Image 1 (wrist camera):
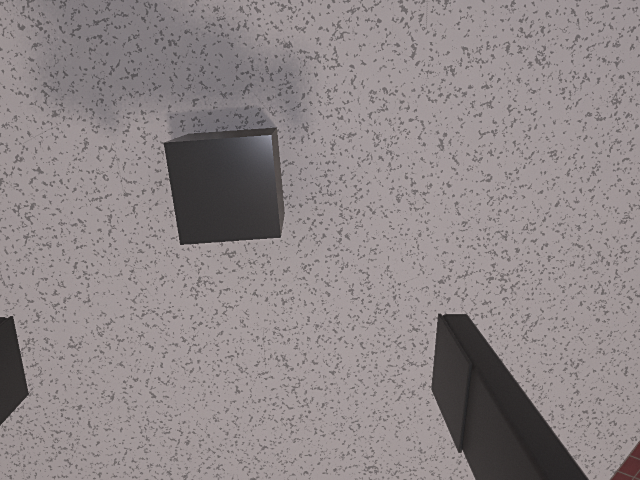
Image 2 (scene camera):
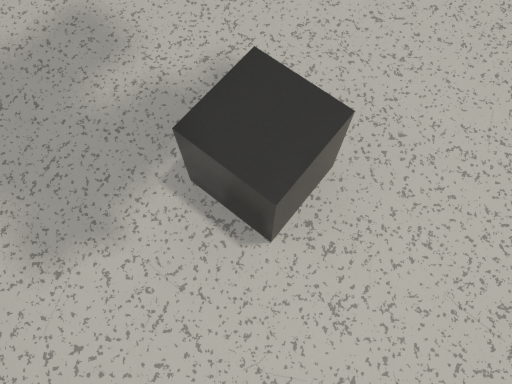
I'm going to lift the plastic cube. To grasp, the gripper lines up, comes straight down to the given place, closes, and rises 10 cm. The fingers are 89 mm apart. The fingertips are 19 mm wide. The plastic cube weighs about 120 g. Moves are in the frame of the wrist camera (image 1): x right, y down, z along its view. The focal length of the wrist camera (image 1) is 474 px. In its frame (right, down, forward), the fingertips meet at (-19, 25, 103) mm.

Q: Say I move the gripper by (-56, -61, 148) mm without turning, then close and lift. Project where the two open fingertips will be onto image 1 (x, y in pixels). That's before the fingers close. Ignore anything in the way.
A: (90, 170) and (261, 171)

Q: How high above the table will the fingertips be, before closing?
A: 32 mm

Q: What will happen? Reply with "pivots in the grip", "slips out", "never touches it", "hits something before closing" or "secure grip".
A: hits something before closing

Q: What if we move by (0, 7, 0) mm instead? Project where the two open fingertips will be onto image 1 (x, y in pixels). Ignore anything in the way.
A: (21, 386) and (434, 382)
